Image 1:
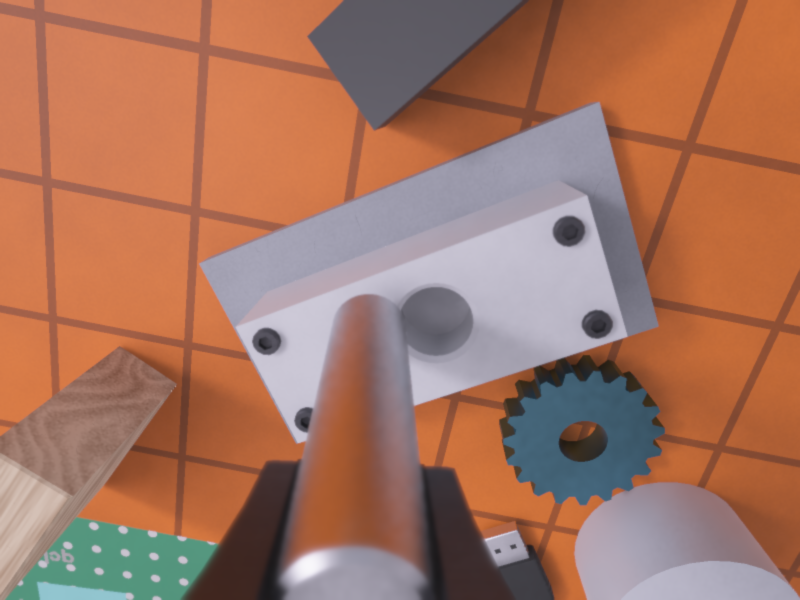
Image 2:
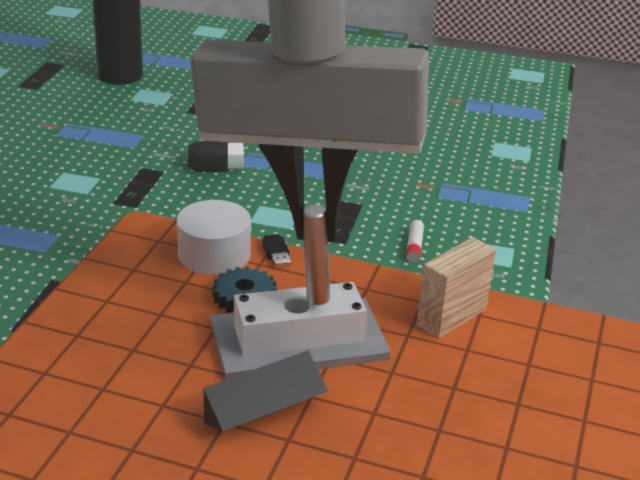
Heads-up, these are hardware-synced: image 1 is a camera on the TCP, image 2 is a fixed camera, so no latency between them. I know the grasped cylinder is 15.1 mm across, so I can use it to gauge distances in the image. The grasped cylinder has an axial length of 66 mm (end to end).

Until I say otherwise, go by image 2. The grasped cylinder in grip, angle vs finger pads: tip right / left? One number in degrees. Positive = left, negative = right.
0
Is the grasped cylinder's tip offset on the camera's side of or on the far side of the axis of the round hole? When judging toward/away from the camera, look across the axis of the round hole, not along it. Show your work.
Image 2: tip at [318, 299], round hole at [297, 304]
Image 1: tip at [369, 326], round hole at [436, 324]
Let g be the gap along the axis, d the offset away from image 2's camera, and s the offset to the right in image 2
s ≈ 13.6 mm
In image 2 it looks 3.7 mm out along the axis: 0.8 g + 0.6 d - 0.01 s = 3.7
In image 1 it looks 0.0 mm out along the axis: 0.38 g + 0.92 d + 0.06 s = 0.0
Solving: g = 7.9 mm, d = -4.2 mm
Answer: Camera's side
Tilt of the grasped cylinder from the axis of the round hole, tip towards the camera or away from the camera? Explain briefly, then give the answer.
If it were straight, the grasped cylinder would be seen about 54° from end-on
It's seen about 55° from end-on
Its tail end leans 55 - 54 = 1° away from the camera, so its tip points towards the camera
Answer: Towards
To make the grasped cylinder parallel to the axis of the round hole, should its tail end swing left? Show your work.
Tip at [318, 299]
50 mm back along its center line: [315, 232]
If it were straight, that would be at [322, 233]
The difference has a component of 6.7 px left
At about 1.63 px/mm, that's 6.7 / 1.63 = 4.1 mm
Its tail end leans asin(4.1 / 50) = 5° that way, so its tip points right
Answer: No
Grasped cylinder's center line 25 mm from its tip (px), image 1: [365, 387]
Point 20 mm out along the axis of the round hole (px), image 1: [437, 365]
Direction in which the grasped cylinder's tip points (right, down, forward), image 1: [-0.03, -0.36, 0.93]
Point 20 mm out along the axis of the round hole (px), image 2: [298, 279]
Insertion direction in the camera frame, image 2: [-0.04, 0.83, 0.55]
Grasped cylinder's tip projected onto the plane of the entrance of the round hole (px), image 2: [318, 309]
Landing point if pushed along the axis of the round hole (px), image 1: [372, 312]
